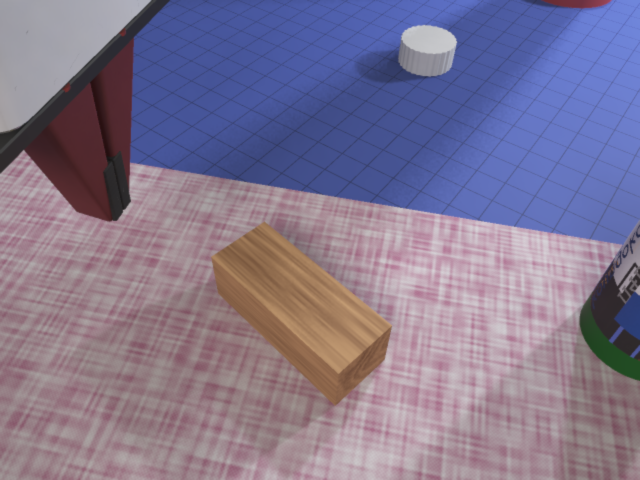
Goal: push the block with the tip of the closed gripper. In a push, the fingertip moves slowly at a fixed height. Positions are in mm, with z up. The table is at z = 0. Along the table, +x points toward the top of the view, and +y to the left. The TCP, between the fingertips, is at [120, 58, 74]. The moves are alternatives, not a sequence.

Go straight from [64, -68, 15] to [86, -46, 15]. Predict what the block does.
It slides along with almost no turn.

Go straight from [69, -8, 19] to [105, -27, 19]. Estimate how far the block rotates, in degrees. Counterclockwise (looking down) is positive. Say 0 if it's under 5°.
30

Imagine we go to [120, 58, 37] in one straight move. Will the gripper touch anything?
No.

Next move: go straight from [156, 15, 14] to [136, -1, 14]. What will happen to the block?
It slides along with almost no turn.

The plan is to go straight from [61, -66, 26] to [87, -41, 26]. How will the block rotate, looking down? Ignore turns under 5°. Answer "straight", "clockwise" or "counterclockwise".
straight

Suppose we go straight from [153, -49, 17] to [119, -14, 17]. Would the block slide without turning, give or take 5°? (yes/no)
no

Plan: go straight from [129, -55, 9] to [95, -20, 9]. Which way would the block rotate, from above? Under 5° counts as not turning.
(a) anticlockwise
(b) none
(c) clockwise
c

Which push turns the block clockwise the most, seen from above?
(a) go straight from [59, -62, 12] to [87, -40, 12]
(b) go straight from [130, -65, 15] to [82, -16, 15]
(b)

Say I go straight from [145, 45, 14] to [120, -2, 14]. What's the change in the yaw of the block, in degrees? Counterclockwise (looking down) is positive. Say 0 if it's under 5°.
0
